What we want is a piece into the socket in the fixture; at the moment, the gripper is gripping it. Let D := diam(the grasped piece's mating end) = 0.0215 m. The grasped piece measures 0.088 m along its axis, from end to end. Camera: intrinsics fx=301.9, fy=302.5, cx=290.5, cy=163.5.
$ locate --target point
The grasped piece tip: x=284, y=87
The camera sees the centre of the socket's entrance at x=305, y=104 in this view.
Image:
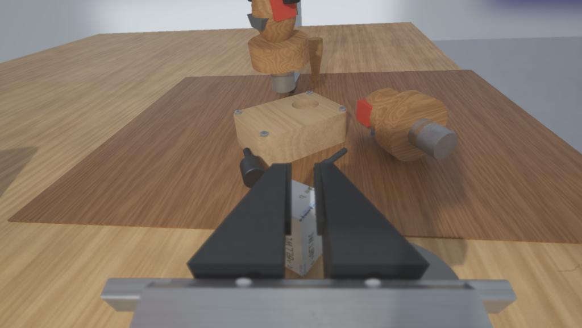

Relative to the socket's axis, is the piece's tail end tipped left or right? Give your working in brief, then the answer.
Bottom at x=284, y=87
50 mm back along its center line: x=276, y=32
If it were straight, that would be at x=280, y=30
The difference has a component of 3.1 px left
At about 1.19 px/mm, that's 3.1 / 1.19 = 2.6 mm
Its tail end leans asin(2.6 / 50) = 3° that way, so its bottom points right
Answer: left
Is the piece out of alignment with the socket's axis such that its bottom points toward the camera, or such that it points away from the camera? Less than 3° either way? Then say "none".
away
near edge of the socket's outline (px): x=305, y=109
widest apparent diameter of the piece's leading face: 22 px
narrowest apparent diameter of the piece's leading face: 10 px
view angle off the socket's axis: 68°
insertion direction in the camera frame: [0.06, 0.83, 0.55]
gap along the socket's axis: 10.3 mm
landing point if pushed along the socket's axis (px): x=284, y=98
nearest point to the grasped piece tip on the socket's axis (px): x=304, y=93
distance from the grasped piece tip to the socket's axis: 25.1 mm
